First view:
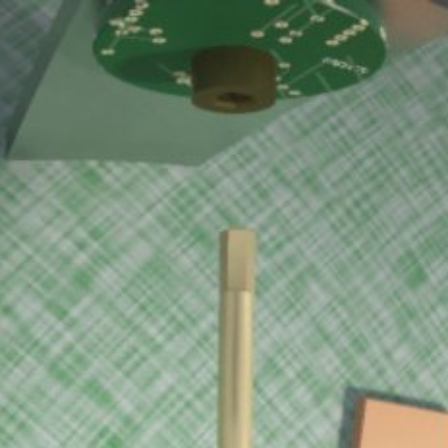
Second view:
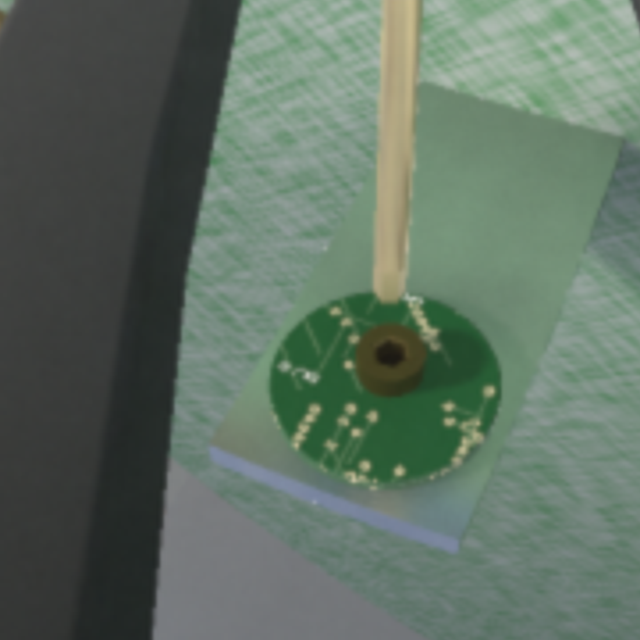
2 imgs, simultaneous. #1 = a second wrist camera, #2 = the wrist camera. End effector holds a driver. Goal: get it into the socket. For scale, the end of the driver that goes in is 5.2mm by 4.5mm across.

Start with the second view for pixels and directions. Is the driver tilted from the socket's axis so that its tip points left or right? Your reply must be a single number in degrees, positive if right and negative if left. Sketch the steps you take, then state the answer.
Tip at (389, 291)
50 mm back along its center line: (398, 109)
If it were straight, that would be at (395, 109)
The difference has a component of 2.2 px right
At about 7.36 px/mm, that's 2.2 / 7.36 = 0.3 mm
Its tail end leans asin(0.3 / 50) = 0° that way
So: 0

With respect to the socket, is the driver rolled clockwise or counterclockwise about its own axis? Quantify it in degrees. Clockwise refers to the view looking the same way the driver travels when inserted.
Can't tell exactly from this view: probably between 18° counterclockwise and 52° counterclockwise. I'd look again from closer, or from another side.

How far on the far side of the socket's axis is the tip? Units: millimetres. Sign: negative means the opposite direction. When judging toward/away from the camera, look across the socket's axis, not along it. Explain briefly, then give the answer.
The second view: tip at (389, 291), socket at (391, 351)
The first view: tip at (237, 230), socket at (233, 100)
Let g be the gap along the axis, d the offset away from the second view's camera, and s the offset to the right in the second view
s ≈ -0.7 mm
In the second view it looks 10.4 mm out along the axis: 0.47 g + 0.88 d = 10.4
In the first view it looks 20.2 mm out along the axis: 0.93 g + 0.38 d - 0.02 s = 20.2
Solving: g = 21.6 mm, d = 0.3 mm
So: +0.3

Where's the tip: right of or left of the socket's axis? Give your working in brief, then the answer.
Tip at (389, 291), socket at (391, 351)
Gap along the axis ≈ 21.7 mm
Pushed straight in, it lands at (387, 350)
Its miss has a component of 4.1 px left
Scale that way ≈ 5.75 px/mm
Offset = 4.1 / 5.75 = 0.7 mm
So: Left

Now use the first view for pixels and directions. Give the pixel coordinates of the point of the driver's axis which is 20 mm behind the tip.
(235, 358)

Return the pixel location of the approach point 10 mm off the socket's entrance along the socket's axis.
(233, 158)

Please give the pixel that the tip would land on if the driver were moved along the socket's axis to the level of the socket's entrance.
(238, 101)
